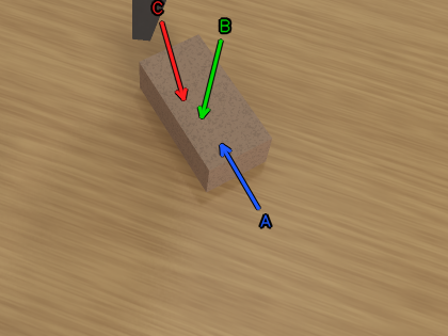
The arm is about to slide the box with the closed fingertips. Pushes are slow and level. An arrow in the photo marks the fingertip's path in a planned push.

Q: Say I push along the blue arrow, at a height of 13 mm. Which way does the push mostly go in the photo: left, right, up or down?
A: up

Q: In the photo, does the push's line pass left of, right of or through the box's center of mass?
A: Through it

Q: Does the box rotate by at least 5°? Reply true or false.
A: false
